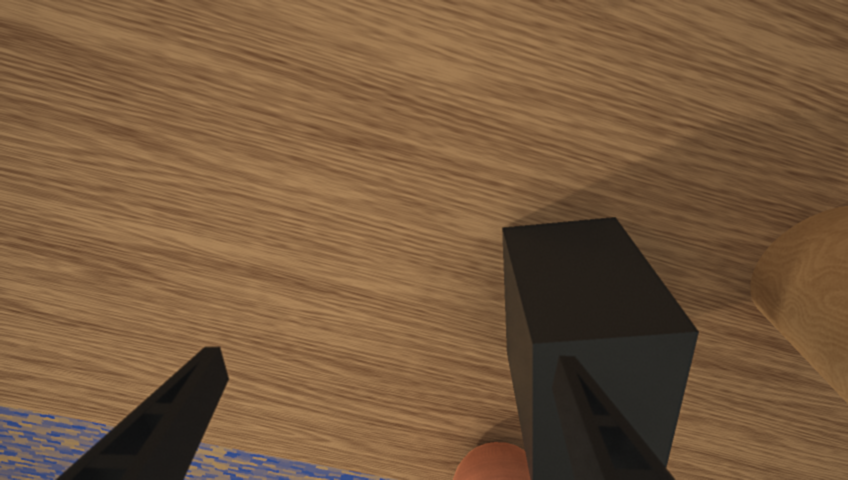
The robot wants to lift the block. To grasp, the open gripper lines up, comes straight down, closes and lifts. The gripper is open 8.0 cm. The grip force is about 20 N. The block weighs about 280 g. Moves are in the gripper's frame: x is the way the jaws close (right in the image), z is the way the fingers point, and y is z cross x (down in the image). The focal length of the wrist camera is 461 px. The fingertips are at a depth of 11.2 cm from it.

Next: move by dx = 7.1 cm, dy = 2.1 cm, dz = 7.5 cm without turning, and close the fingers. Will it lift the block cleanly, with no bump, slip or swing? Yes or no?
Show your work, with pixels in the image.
Open fingertips: (483, 268) and (682, 273)
Their height above the table: 3.2 cm
Way in: clear.
The fingers overlap it by 4.5 cm from their tips.
Width at the pads: 5.2 cm
Once gripped, the pads press on it head-on.
Weight: about 280 g
Center of mass: (576, 345), 3.7 cm horizontally from the middle of where it's gripped
The pads can hold that.
Answer: Yes

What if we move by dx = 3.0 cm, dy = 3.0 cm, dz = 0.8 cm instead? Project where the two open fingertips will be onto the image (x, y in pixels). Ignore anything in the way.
(359, 419) and (635, 427)
